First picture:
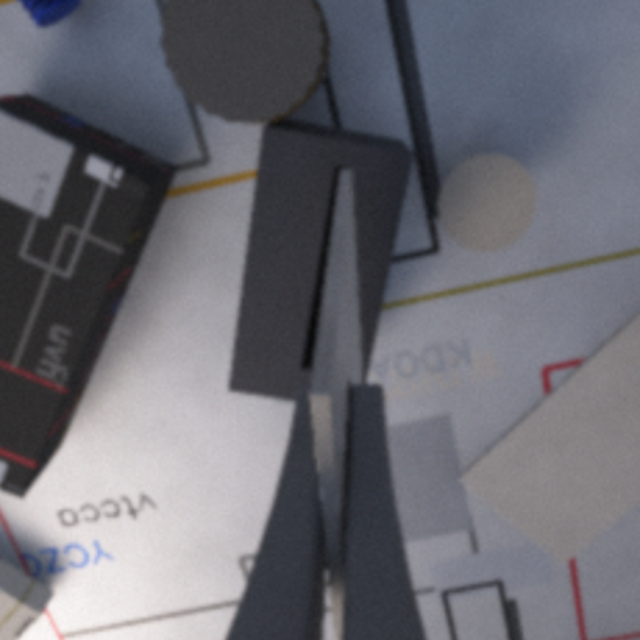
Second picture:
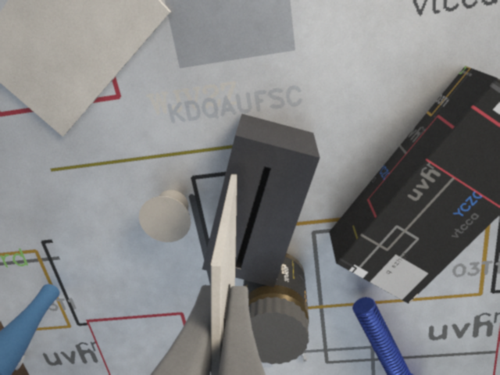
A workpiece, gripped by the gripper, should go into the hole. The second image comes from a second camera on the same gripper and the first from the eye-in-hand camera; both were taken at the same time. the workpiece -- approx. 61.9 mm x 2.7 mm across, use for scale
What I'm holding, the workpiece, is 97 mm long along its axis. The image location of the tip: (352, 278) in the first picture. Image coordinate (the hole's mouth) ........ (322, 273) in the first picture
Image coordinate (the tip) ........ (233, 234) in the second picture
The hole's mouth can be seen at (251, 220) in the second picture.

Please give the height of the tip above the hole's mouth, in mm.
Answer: 12.0
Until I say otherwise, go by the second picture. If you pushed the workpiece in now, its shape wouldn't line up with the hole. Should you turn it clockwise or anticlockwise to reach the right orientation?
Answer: Turn it clockwise.
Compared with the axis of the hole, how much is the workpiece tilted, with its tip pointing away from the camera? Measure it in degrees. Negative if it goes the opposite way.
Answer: 9.7
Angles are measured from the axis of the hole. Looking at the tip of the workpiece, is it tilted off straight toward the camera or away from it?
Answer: Away
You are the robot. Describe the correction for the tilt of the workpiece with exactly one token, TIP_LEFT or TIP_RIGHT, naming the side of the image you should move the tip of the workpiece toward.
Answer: TIP_RIGHT
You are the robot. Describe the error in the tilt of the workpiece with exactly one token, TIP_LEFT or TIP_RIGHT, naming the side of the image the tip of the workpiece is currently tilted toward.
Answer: TIP_LEFT
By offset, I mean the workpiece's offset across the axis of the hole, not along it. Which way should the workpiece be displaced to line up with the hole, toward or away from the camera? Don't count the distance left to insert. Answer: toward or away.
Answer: toward
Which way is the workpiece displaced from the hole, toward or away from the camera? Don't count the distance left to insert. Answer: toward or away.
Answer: away
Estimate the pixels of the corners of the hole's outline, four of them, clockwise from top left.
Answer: (264, 166), (271, 168), (240, 268), (234, 267)
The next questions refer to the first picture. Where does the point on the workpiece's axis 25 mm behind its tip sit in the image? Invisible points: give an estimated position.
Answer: (349, 323)
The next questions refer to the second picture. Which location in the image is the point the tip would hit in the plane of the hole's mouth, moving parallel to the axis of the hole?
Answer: (235, 222)
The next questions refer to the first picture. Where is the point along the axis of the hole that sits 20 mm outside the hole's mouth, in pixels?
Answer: (320, 294)
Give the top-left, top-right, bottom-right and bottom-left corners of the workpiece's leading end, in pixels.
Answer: (341, 169), (351, 168), (362, 371), (353, 371)
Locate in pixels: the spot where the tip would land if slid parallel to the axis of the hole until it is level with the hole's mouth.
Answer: (352, 266)
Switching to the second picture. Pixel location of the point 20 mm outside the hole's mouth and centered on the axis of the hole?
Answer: (249, 241)
